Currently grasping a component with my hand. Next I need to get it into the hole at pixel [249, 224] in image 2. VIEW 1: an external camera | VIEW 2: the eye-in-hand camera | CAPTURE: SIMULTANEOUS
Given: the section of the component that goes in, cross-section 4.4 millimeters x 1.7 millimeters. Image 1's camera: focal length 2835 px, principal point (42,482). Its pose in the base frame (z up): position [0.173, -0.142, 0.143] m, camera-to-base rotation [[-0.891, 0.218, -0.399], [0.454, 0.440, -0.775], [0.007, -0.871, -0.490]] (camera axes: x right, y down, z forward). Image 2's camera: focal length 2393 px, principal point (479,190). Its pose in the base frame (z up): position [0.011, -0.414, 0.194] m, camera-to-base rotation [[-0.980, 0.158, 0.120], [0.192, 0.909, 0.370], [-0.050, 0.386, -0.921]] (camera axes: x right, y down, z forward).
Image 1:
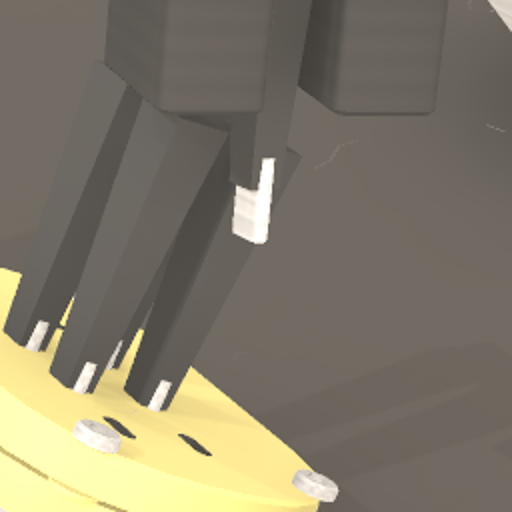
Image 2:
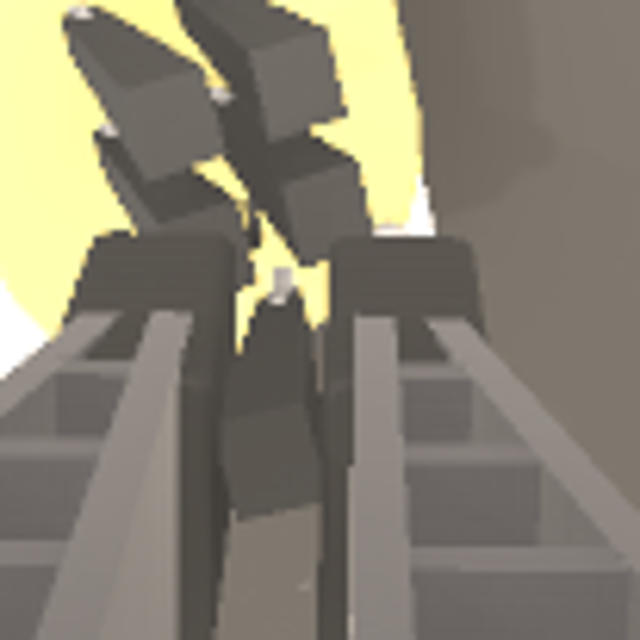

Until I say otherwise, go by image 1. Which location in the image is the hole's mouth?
(195,445)
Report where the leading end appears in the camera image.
(249,236)
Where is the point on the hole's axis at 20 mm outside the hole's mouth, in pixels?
(281,252)
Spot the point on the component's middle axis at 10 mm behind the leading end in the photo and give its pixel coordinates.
(259,130)
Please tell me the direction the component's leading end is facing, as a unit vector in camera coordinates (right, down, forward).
[-0.07, 0.93, 0.36]
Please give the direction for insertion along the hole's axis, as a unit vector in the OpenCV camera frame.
[-0.38, 0.88, 0.28]
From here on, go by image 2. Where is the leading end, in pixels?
(287,292)
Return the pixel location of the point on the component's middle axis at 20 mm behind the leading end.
(277,388)
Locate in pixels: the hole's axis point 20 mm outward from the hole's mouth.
(325,303)
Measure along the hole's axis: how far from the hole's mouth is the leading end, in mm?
20 mm
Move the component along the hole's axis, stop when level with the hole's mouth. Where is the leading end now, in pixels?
(213,213)
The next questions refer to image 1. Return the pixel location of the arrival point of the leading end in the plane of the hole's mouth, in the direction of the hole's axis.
(162,431)
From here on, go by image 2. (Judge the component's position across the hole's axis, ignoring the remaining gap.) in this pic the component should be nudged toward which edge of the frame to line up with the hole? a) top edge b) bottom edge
b
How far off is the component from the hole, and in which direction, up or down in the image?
1 mm up
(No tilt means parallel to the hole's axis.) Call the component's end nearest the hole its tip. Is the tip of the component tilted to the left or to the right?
The tip is tilted to the right.
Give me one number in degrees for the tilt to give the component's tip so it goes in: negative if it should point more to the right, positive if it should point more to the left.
+19°
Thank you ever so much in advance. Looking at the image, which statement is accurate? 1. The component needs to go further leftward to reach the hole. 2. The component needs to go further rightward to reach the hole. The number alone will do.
2
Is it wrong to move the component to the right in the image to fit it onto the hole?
No
